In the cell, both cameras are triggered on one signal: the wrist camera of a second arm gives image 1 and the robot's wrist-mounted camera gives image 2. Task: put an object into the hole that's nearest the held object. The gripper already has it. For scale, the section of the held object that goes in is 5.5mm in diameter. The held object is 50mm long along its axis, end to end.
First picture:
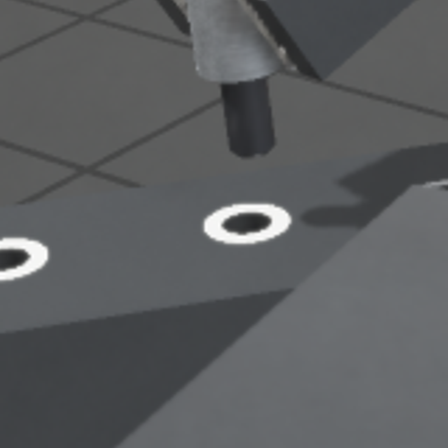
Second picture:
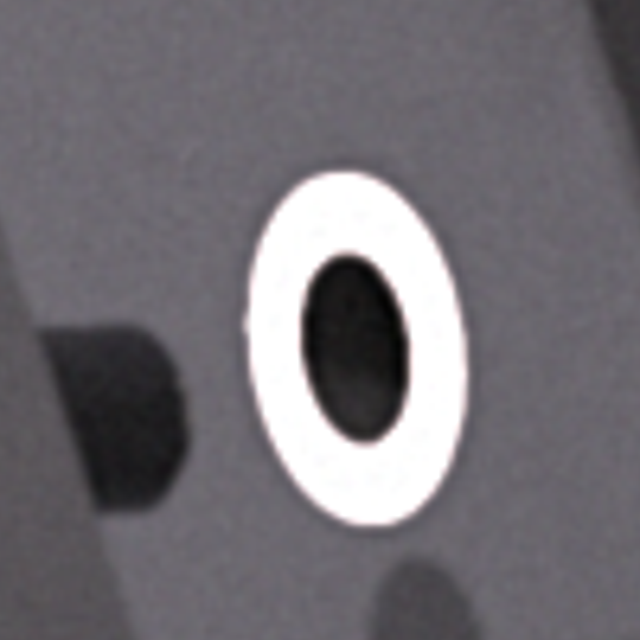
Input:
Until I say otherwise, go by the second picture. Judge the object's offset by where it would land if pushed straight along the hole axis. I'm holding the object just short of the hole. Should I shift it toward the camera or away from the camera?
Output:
I should shift it away from the camera.

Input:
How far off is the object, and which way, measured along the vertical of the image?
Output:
1.3 mm toward the bottom
